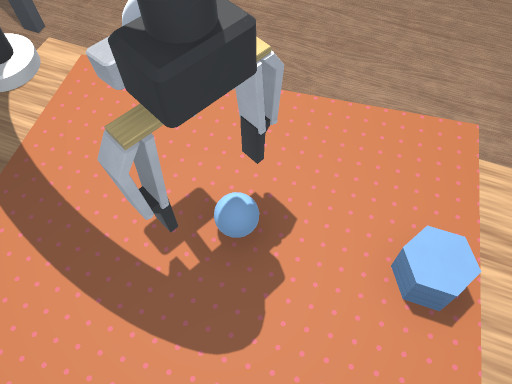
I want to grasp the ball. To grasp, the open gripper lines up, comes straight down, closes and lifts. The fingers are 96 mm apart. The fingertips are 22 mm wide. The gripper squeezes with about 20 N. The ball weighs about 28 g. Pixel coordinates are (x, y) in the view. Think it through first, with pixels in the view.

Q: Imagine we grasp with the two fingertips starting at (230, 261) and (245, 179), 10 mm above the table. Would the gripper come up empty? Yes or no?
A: Way in: clear.
The fingers overlap it by 35 mm from their tips.
Width at the pads: 44 mm
Once gripped, the pads press on it head-on.
Weight: about 28 g
Center of mass: (236, 214), 0 mm horizontally from the middle of where it's gripped
The pads can hold that.
Answer: No
